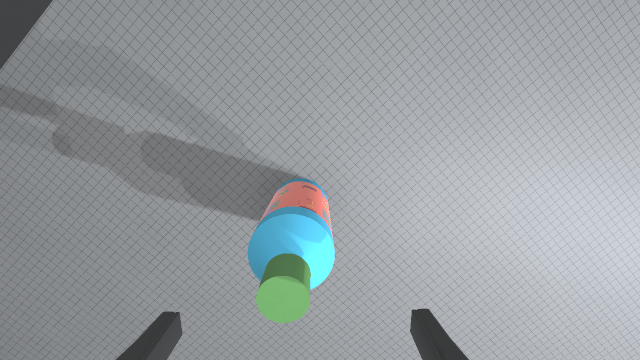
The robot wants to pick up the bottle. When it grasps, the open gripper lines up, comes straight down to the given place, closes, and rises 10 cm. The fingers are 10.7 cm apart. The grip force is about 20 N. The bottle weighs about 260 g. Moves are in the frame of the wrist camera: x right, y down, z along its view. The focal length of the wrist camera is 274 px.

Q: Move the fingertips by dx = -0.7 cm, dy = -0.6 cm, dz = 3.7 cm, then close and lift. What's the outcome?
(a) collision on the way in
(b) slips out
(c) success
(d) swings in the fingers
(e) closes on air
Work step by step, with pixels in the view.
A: Open fingertips: (200, 281) and (378, 279)
Their height above the table: 13.6 cm
Way in: clear.
The fingers overlap it by 2.2 cm from their tips.
Width at the pads: 2.7 cm
Once gripped, the pads press on it head-on.
Weight: about 260 g
Center of mass: (296, 229), 0.4 cm horizontally from the middle of where it's gripped
The pads can hold that.
Answer: c
